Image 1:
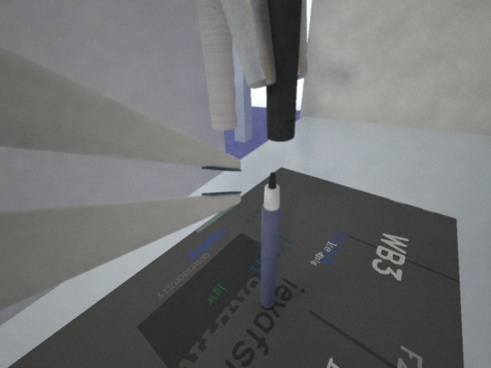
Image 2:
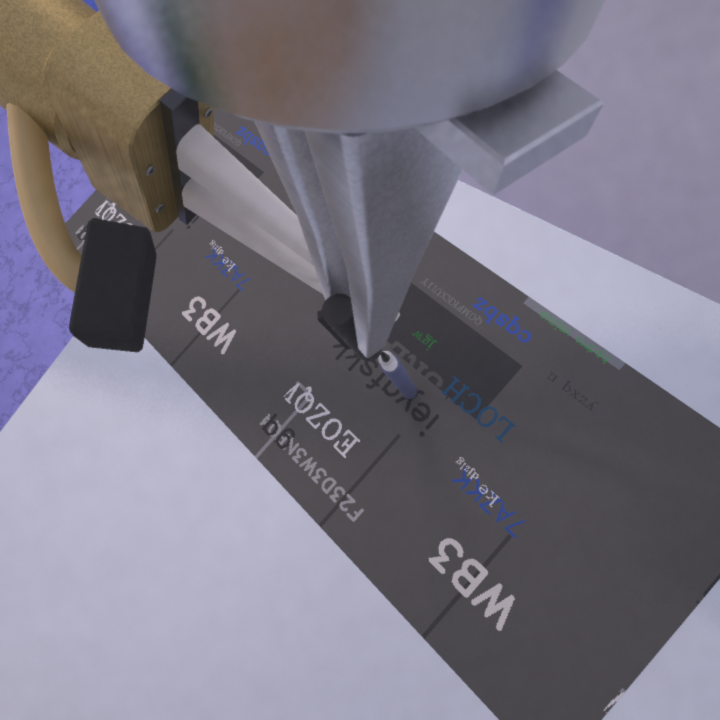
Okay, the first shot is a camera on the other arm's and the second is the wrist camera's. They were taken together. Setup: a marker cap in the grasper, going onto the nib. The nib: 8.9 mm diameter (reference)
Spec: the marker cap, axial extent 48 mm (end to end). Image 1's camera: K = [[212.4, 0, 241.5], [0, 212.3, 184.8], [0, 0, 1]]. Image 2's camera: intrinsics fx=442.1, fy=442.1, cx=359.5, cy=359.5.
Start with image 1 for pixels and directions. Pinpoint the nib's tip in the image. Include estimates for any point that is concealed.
[272, 173]

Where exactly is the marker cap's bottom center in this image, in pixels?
[280, 136]

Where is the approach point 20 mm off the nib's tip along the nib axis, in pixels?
[274, 135]

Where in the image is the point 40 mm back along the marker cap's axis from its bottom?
[282, 28]

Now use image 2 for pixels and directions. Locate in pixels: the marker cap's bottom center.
[369, 348]

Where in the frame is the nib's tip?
[383, 354]

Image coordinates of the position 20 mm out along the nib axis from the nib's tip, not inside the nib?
[375, 344]

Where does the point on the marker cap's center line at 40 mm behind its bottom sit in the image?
[344, 317]

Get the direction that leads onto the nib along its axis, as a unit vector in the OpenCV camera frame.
[0.22, 0.23, 0.95]

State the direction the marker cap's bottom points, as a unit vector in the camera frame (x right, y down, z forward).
[0.26, 0.28, 0.92]

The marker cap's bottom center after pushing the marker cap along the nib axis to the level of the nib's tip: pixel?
[377, 359]

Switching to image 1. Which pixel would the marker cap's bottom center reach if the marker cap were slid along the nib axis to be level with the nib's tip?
[278, 175]

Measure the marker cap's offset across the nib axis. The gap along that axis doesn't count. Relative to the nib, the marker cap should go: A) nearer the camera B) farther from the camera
B

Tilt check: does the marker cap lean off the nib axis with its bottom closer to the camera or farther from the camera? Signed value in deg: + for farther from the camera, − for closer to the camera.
3

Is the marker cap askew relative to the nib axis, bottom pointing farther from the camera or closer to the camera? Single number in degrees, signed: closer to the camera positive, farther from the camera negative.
-3

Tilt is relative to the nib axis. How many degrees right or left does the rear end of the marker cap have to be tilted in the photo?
2° right.

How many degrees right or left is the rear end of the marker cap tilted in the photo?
2° left.

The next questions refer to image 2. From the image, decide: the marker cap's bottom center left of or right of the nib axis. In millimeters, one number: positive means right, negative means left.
-2.9

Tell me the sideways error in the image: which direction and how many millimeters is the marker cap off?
Left, 2.9 mm
